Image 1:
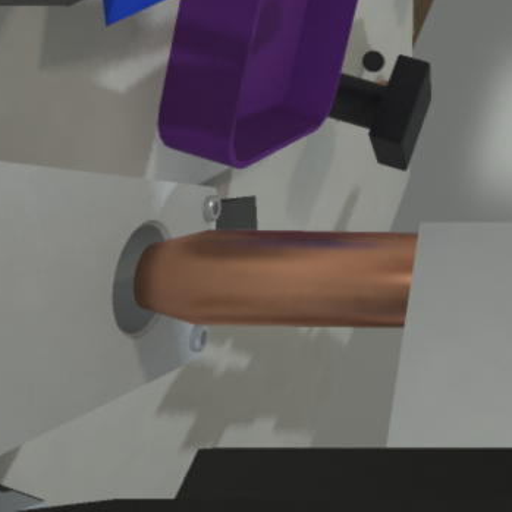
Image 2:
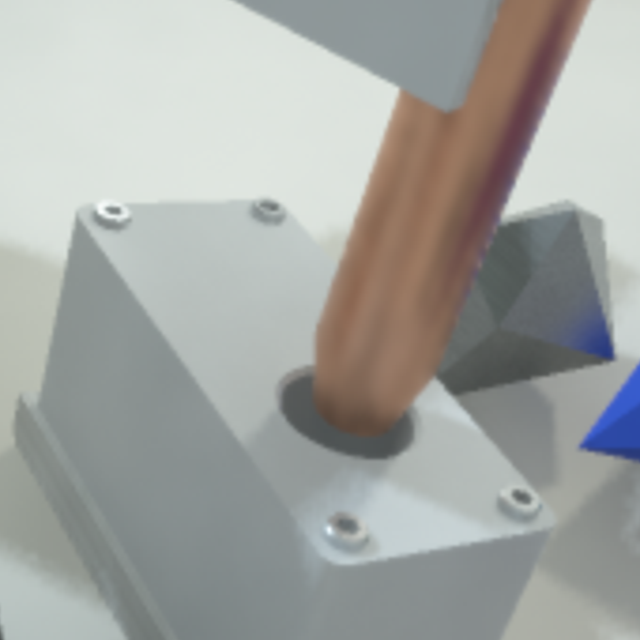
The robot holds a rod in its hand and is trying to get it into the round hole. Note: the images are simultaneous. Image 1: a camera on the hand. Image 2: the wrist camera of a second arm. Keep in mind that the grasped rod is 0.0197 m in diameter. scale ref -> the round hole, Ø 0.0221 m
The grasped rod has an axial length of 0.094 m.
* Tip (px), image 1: (149, 275)
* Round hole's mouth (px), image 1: (146, 277)
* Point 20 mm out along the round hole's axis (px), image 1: (239, 279)
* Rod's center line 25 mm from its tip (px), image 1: (267, 277)
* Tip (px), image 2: (353, 408)
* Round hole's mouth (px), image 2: (349, 410)
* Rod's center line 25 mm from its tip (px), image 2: (403, 279)
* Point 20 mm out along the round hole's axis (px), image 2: (386, 304)
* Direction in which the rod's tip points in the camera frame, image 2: [-0.29, 0.74, 0.60]
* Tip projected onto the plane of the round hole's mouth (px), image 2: (352, 411)
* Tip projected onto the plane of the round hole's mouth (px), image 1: (147, 275)

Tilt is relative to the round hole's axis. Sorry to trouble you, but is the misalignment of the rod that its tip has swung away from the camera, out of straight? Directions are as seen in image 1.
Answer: No

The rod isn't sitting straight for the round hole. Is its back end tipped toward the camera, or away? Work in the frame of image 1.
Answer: Away

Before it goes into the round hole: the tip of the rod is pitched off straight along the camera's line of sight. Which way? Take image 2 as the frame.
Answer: Away from the lens

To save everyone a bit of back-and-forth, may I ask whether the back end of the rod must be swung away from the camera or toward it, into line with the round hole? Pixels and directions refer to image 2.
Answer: Away
